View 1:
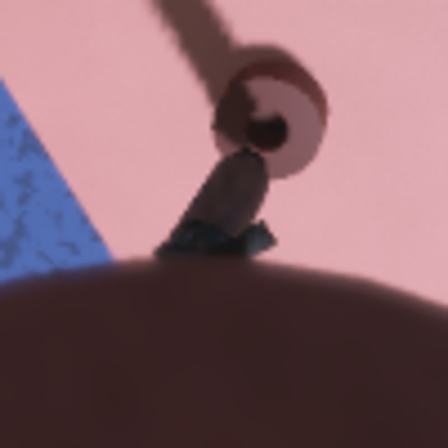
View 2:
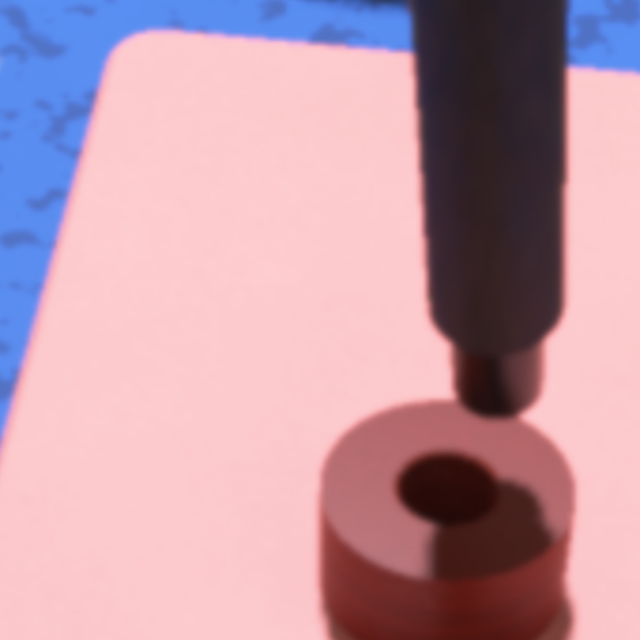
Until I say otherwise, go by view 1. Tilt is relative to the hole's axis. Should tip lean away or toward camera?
toward

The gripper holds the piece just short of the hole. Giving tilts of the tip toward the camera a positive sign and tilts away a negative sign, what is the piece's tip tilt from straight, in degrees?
-8°

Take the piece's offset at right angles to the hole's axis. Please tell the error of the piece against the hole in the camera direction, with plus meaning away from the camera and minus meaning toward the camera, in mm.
+3 mm

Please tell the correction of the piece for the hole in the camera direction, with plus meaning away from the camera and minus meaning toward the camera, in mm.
-3 mm

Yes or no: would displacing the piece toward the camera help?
Yes
